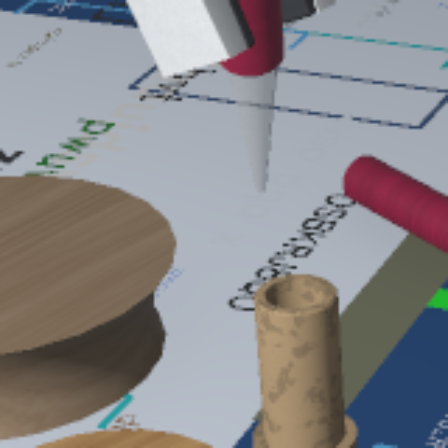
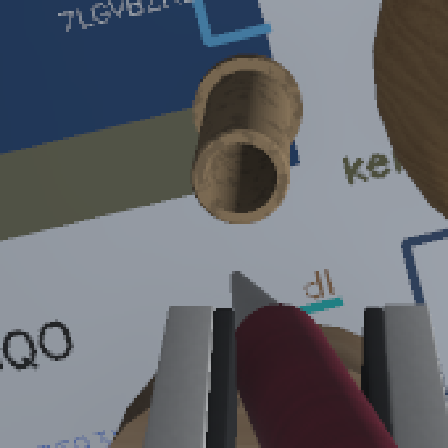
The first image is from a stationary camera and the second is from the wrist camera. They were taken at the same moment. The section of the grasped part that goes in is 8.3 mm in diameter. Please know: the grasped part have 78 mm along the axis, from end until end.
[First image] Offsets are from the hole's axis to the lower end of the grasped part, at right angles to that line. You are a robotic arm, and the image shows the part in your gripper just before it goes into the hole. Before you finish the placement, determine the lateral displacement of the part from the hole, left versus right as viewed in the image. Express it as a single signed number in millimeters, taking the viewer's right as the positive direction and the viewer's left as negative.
-4.6 mm

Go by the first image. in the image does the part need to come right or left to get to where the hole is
right

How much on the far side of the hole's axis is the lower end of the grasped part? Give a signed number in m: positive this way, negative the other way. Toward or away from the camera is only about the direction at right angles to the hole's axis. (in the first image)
0.0036

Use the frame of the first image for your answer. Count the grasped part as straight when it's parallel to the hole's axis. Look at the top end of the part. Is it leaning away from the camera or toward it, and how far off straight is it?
Toward the camera, 15.4 degrees

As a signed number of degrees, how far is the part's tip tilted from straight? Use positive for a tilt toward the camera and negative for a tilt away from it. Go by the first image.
-15.4°

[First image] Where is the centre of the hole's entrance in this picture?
[295, 293]

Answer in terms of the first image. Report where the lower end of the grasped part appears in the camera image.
[260, 189]

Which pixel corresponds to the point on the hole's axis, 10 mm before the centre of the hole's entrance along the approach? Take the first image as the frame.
[292, 240]

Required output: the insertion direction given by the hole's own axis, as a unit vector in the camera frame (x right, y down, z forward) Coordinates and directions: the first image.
[0.03, 0.89, 0.46]

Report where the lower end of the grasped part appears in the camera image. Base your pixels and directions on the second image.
[236, 277]

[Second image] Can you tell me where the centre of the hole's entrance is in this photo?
[240, 178]

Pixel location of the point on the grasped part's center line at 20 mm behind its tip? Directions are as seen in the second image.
[263, 328]

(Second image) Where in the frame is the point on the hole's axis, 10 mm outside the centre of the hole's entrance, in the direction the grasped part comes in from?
[236, 207]

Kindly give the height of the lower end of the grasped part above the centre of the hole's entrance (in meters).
0.0181

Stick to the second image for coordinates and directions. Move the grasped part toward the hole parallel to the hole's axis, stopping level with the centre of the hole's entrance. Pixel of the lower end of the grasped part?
[242, 217]

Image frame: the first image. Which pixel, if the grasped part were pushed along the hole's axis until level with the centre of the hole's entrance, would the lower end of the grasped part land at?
[267, 284]
